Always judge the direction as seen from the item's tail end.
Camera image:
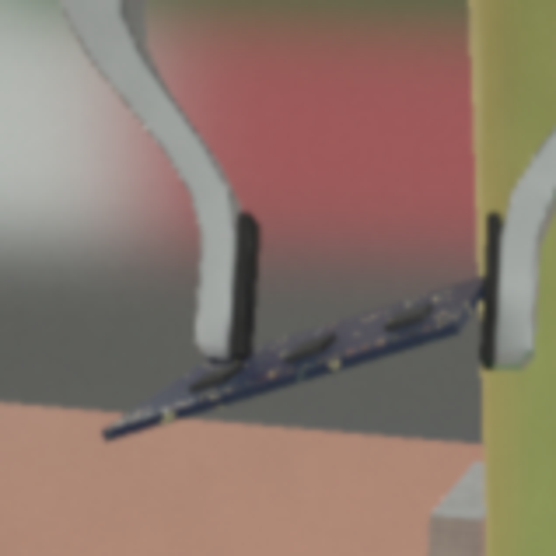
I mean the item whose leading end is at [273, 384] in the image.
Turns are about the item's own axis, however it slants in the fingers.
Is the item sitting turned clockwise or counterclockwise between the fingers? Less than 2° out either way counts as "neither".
Clockwise
